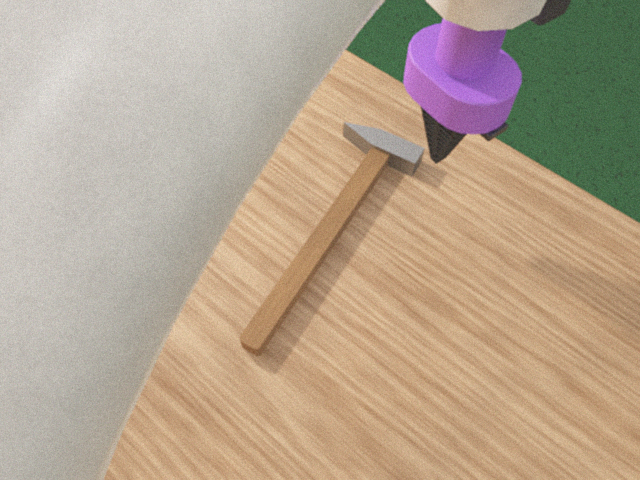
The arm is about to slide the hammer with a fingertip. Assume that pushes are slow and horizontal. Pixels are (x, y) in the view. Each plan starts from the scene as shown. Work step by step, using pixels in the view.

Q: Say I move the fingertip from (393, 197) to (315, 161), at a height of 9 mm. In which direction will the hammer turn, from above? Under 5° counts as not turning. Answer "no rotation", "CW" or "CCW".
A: Center of mass: (378, 162)
Looking along the push, its line passes 29 mm left of the center of mass.
Pushing on the left turns it clockwise.
Answer: CW

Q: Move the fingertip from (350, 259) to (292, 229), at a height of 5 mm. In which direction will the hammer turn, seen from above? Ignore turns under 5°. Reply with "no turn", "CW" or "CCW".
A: Center of mass: (378, 162)
Looking along the push, its line passes 103 mm left of the center of mass.
Pushing on the left turns it clockwise.
Answer: CW

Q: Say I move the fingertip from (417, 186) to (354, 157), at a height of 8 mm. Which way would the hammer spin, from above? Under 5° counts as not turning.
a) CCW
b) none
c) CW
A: Center of mass: (378, 162)
Looking along the push, its line passes 5 mm left of the center of mass.
Pushing on the left turns it clockwise.
Answer: c
